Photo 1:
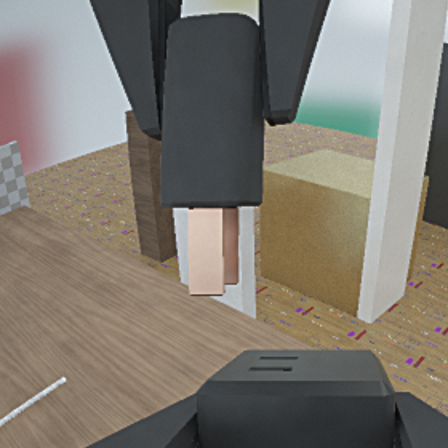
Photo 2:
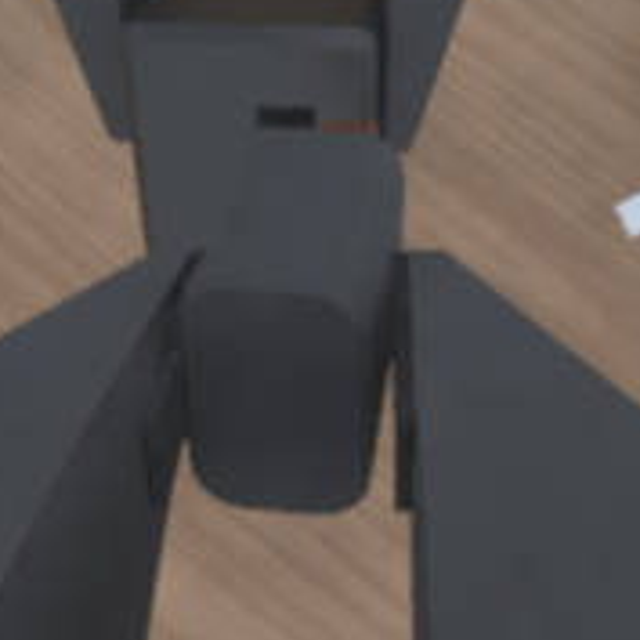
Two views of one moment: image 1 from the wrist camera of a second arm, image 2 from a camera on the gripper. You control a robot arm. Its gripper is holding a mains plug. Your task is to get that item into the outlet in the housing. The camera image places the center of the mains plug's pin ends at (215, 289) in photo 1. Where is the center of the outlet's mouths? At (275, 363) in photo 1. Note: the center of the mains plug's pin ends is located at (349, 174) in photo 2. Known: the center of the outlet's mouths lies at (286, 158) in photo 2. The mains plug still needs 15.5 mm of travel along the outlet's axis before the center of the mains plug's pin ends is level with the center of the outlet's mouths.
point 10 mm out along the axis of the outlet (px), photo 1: (274, 314)
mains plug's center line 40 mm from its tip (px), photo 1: (218, 82)
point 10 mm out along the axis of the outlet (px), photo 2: (276, 196)
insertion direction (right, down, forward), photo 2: [0.07, -0.50, 0.86]
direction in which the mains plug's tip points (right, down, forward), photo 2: [0.10, -0.37, 0.92]
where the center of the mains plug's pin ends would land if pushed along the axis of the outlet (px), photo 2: (360, 115)
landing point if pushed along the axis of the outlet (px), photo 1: (218, 369)

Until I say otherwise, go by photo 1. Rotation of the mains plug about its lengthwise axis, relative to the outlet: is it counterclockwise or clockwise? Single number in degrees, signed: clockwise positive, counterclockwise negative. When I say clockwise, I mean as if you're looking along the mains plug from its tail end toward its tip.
-0.9

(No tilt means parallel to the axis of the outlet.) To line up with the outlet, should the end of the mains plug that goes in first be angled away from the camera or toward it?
toward

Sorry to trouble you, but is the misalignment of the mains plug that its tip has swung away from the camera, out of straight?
Yes

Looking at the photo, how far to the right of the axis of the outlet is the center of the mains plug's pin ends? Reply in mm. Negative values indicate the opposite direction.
-11.5

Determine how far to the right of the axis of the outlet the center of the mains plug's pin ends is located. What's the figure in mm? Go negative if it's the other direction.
-11.5

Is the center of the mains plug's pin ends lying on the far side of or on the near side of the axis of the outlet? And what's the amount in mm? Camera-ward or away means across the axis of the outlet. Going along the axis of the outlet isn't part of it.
near side, 5.1 mm

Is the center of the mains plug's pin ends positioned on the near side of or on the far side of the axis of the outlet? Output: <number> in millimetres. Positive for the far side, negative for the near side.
-5.1

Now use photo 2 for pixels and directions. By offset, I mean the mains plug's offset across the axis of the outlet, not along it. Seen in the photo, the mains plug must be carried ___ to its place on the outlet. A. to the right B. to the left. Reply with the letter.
B

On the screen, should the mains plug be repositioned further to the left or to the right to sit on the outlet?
It should be repositioned further to the left.
